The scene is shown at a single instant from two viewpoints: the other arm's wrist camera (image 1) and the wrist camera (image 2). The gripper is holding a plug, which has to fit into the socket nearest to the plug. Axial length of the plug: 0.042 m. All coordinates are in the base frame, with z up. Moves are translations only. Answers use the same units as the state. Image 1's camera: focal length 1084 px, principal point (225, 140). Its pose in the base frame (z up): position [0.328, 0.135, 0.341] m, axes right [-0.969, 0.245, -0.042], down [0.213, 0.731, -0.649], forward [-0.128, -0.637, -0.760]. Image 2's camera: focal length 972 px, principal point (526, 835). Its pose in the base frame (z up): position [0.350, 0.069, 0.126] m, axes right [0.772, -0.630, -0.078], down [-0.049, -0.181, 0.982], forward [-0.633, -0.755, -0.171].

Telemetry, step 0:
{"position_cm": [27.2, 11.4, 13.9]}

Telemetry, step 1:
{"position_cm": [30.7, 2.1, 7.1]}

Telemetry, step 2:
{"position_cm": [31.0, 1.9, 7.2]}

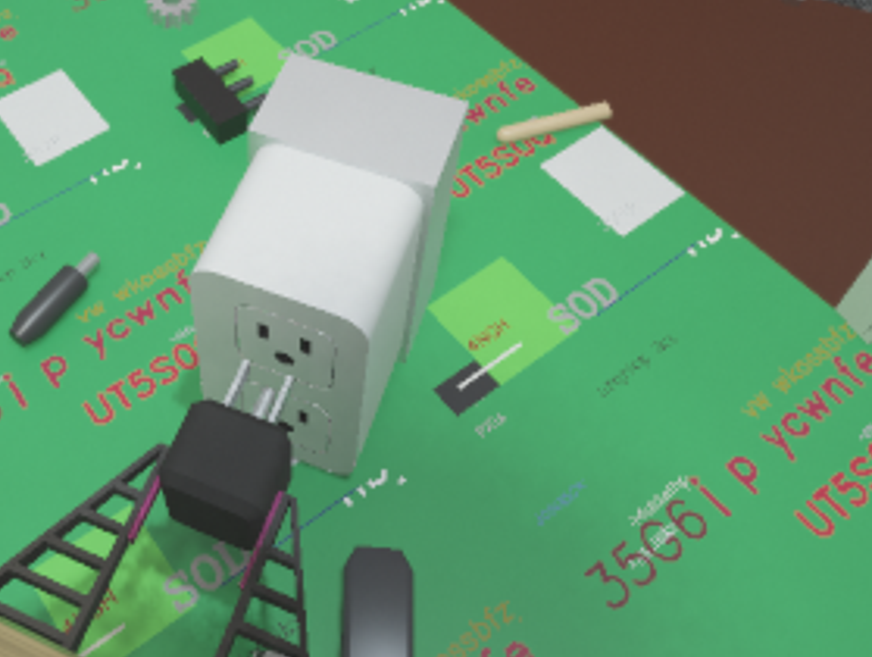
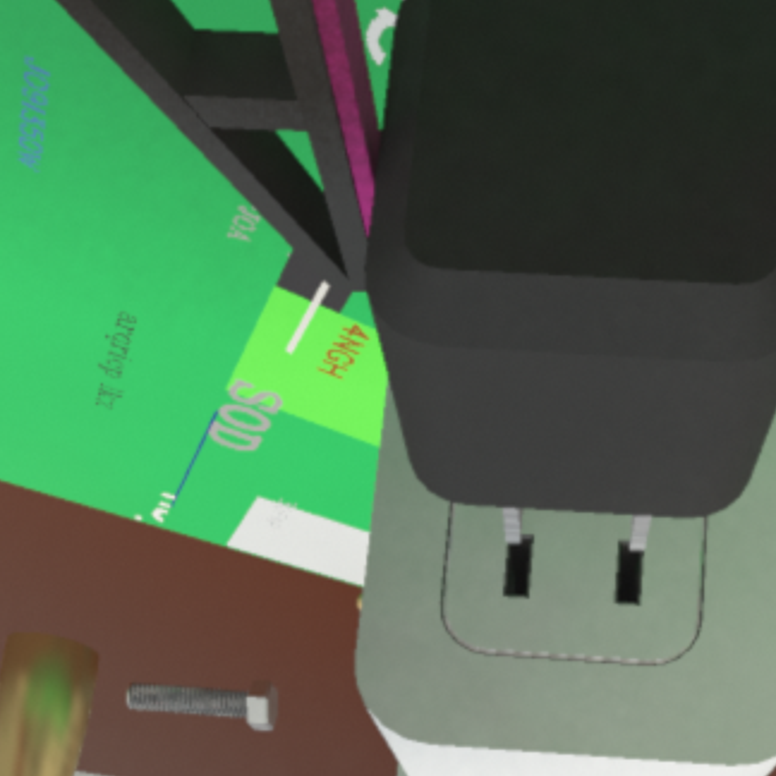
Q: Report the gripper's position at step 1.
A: [30.7, 2.1, 7.1]
